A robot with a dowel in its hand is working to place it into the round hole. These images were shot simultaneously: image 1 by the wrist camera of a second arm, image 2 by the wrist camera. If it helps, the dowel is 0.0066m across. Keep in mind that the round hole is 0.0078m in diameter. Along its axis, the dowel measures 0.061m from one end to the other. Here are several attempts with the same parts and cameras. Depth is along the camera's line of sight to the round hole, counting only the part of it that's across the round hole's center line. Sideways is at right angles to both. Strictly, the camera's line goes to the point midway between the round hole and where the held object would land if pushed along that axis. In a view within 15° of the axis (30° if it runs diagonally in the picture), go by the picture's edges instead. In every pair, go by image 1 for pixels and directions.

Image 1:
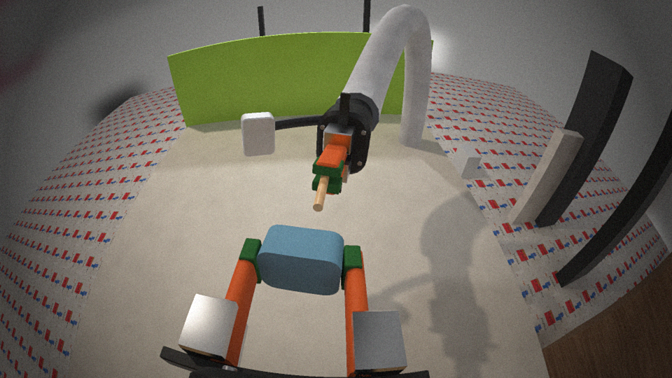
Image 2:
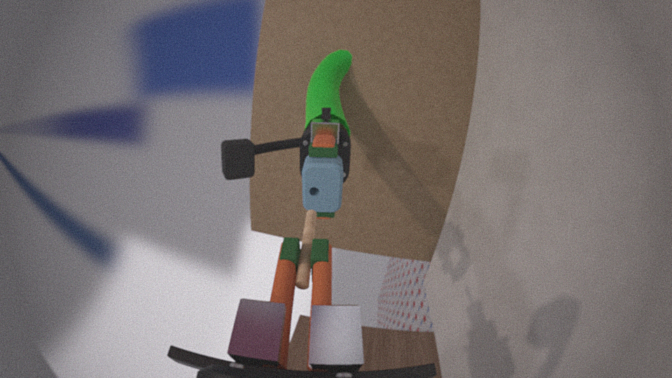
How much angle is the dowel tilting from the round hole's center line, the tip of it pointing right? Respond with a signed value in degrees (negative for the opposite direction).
1

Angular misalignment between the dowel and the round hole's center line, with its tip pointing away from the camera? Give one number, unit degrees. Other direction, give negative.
0
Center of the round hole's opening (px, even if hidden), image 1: (308, 237)
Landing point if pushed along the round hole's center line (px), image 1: (310, 237)

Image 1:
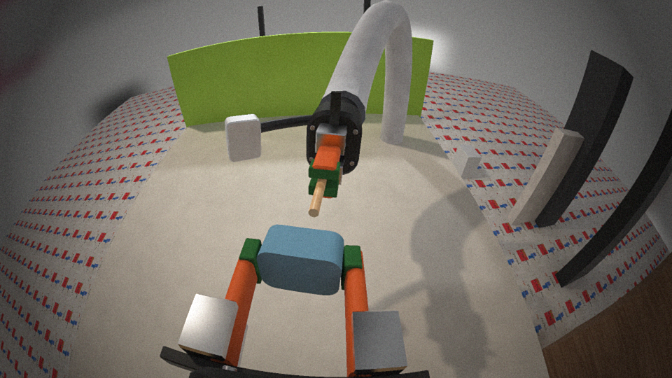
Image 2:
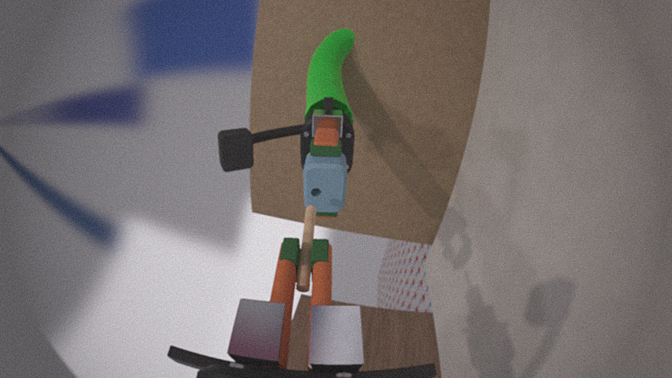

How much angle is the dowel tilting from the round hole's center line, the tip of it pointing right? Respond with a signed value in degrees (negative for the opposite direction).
0

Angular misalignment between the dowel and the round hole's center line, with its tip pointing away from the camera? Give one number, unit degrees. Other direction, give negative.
0

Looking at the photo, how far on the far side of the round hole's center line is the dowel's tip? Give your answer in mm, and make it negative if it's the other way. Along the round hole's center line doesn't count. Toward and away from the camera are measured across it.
-2.1
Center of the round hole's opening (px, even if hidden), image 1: (308, 237)
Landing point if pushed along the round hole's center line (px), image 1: (308, 234)

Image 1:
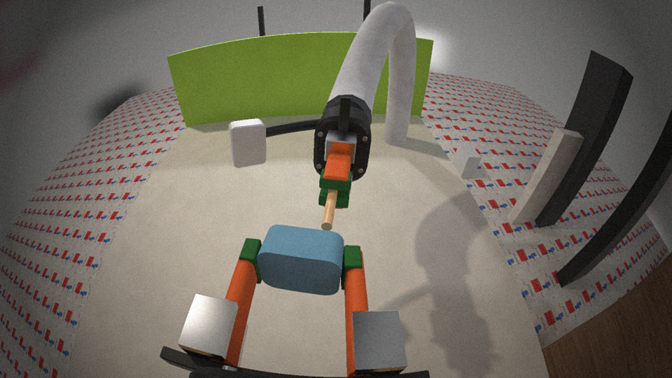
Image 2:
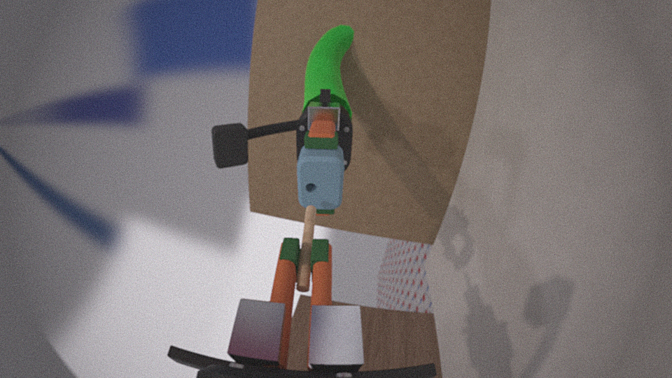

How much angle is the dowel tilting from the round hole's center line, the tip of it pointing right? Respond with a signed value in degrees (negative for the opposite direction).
0

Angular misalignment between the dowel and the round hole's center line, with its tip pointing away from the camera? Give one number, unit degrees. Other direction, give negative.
0
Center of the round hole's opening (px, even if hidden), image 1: (308, 237)
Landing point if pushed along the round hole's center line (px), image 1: (324, 240)

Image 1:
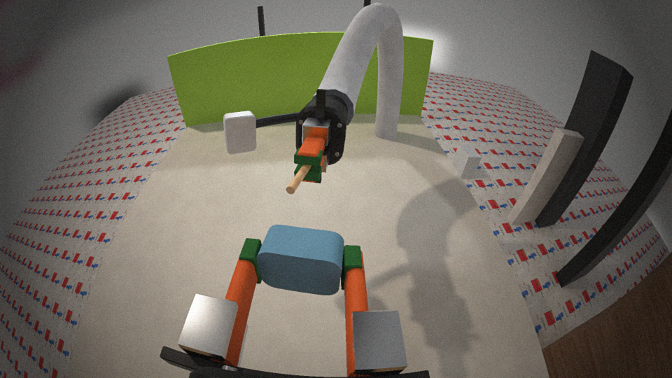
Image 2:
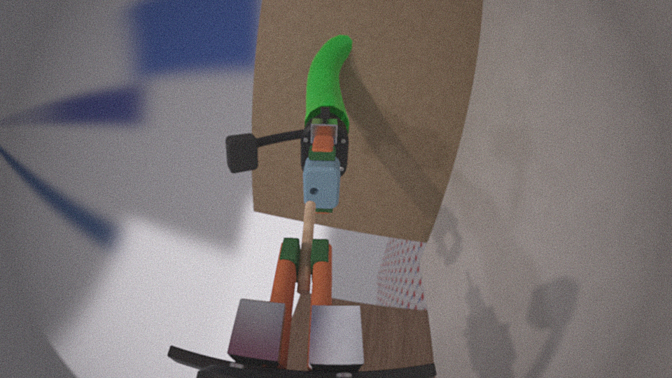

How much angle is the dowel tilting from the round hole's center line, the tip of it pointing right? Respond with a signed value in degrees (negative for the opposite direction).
-7
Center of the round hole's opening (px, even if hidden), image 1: (308, 237)
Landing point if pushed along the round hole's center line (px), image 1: (271, 233)

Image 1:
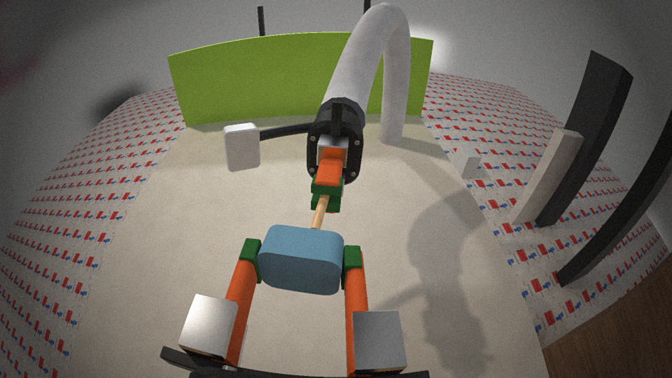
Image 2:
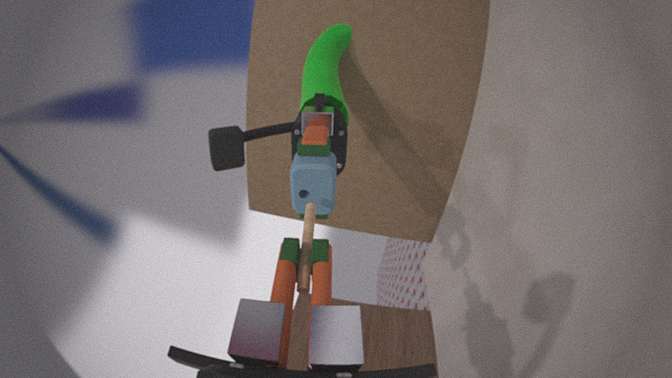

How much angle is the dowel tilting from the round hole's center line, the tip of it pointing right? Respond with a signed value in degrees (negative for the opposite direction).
-3

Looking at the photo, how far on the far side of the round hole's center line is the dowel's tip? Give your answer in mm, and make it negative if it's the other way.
5.2
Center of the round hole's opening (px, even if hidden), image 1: (308, 237)
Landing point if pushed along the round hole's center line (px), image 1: (311, 244)
